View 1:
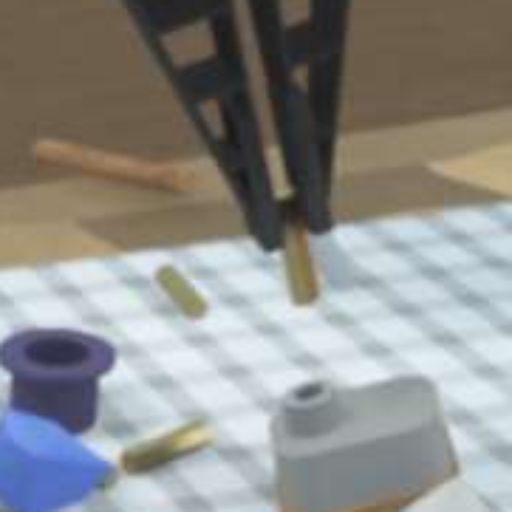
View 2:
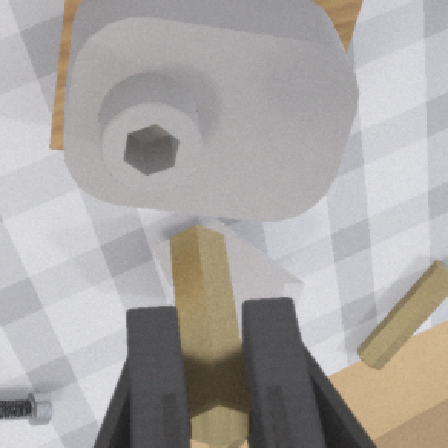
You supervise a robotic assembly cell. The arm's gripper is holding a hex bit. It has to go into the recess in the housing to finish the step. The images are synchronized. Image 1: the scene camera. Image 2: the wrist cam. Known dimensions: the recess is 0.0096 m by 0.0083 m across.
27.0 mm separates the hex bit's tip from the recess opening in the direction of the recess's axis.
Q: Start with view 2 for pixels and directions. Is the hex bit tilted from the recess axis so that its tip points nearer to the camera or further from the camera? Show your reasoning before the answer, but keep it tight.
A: If it were straight, the hex bit would be seen about 36° from end-on
It's seen about 39° from end-on
Its tail end leans 39 - 36 = 3° further from the camera, so its tip points nearer to the camera
Answer: nearer
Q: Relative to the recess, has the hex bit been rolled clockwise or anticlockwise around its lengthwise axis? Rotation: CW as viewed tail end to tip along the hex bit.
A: anticlockwise
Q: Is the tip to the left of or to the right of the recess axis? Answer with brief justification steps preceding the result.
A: Tip at [196, 246], recess at [151, 150]
Gap along the axis ≈ 27.0 mm
Pushed straight in, it lands at [182, 146]
Its miss has a component of 31.5 px to the right
Scale that way ≈ 6.28 px/mm
Offset = 31.5 / 6.28 = 5.0 mm
Answer: right
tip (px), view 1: [305, 301]
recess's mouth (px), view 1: [308, 392]
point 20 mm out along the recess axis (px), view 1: [293, 330]
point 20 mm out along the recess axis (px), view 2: [158, 221]
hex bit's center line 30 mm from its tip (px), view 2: [217, 406]
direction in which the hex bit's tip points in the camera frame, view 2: [-0.07, -0.70, 0.71]
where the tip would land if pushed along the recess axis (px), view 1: [324, 386]
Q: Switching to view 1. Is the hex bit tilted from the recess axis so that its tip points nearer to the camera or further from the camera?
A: further
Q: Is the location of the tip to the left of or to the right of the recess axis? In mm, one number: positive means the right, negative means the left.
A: 4.9
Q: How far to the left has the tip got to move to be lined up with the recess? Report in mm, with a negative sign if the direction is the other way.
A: 4.9
